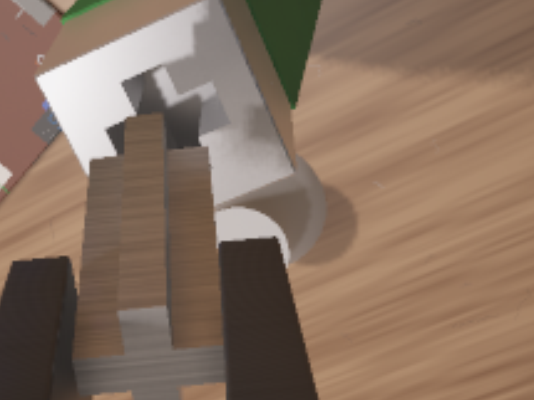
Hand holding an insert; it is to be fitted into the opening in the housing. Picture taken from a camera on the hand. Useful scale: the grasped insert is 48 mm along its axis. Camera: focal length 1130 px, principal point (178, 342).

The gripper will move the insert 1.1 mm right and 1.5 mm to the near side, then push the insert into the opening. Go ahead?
Not yet. That move goes the wrong way. Swing the insert's tail end 5.8 deg left and 6.3 deg to the near side, pivoting on its leading end. Twist it 19.1 deg counterclockwise, as seen from its tail end. Shift the insert 1.1 mm right and 1.5 mm to the far side. Then guide it straight in.
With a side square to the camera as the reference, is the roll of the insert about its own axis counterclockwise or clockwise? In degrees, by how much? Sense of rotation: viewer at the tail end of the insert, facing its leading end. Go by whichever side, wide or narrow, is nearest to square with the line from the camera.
counterclockwise, 6.9 deg
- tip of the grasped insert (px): (151, 168)
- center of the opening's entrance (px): (167, 126)
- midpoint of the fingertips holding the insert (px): (153, 316)
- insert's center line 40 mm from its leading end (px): (151, 328)
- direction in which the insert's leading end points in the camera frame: [-0.02, -0.60, 0.80]
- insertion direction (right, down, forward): [0.06, -0.49, 0.87]
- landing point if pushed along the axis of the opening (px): (162, 116)
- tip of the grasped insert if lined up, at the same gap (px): (156, 179)
